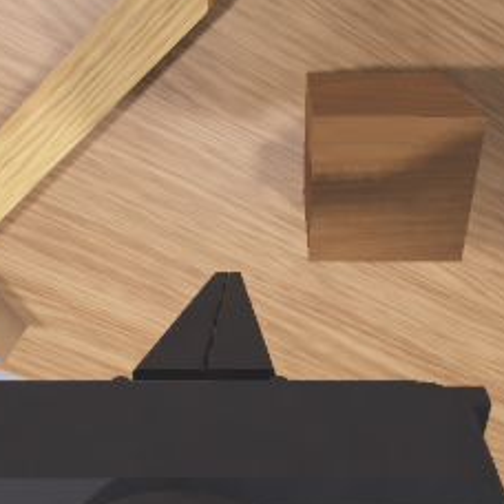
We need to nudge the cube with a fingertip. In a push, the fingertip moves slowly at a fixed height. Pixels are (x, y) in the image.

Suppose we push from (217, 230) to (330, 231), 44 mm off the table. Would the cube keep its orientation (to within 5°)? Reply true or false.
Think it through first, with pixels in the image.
In the image, it goes mostly right.
The center of mass is at (378, 161). Projected to the push's height, it's at (384, 175).
The push's line passes below the center of mass.
Pushing right, below the center of mass, turns it counterclockwise.
Answer: false
